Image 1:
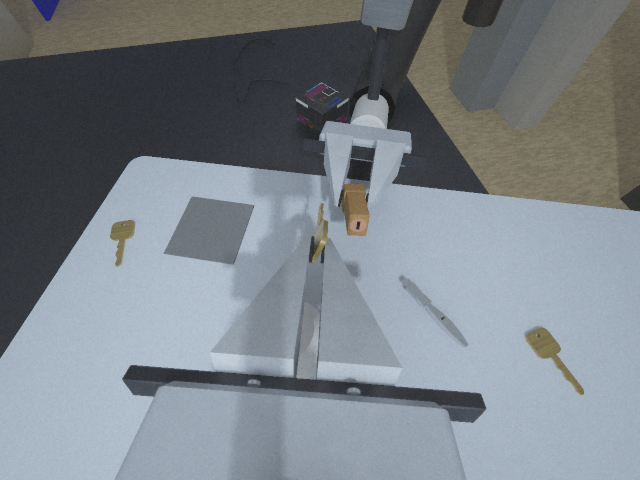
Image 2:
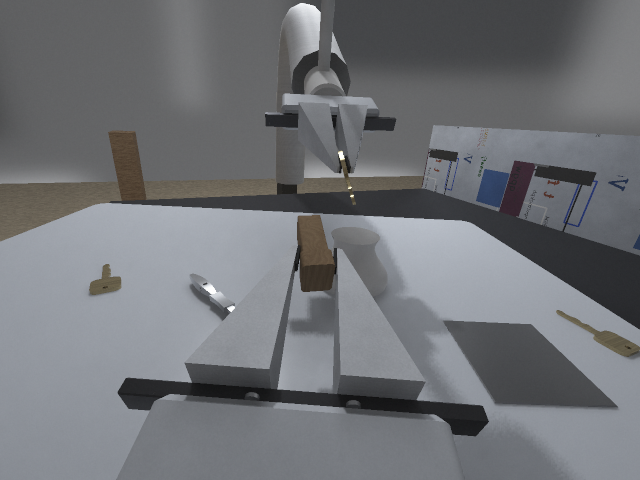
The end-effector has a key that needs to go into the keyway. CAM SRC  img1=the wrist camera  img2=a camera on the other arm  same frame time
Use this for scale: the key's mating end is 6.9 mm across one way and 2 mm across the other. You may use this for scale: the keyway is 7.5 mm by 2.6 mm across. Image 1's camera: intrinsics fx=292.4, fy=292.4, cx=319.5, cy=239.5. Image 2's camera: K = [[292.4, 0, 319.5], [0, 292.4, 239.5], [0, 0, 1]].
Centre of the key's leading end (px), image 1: (321, 204)
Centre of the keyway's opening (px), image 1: (358, 225)
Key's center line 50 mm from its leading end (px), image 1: (317, 248)
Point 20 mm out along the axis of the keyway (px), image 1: (361, 241)
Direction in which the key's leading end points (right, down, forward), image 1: [0.05, -0.62, 0.79]
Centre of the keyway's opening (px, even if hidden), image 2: (308, 227)
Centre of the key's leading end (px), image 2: (354, 203)
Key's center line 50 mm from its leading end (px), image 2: (343, 164)
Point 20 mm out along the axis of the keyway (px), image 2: (305, 209)
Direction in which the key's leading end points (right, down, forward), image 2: [0.08, 0.69, -0.72]
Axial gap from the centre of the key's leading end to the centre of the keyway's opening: 0.5 mm
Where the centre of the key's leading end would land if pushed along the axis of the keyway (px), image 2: (354, 203)
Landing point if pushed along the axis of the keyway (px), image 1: (321, 203)
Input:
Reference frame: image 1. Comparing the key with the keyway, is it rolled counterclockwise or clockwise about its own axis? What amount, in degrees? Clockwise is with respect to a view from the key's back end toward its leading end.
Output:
Unclear from this view: somewhere between 28.0° clockwise and 2.0° counterclockwise. A closer look or another angle would help.
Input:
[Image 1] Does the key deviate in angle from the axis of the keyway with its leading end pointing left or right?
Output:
Right
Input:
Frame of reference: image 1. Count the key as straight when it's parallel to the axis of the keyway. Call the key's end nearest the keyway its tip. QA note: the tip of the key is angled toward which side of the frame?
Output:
Right
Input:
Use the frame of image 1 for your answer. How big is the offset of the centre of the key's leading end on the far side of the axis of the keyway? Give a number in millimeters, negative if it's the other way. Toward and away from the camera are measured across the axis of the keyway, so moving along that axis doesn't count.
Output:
-23.4
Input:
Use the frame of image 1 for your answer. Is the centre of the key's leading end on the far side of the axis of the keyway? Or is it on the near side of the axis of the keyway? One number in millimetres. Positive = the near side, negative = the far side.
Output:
23.4
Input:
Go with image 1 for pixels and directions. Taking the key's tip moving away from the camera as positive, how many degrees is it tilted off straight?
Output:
1.5°
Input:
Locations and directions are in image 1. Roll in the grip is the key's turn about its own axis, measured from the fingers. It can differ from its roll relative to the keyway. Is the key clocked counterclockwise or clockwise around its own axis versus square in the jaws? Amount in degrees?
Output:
Hard to tell from this view: probably between 44.0° clockwise and 15.0° clockwise. I'd look again from closer, or from another side.
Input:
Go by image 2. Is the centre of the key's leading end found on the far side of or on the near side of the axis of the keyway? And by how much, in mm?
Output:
Near side, 8.3 mm
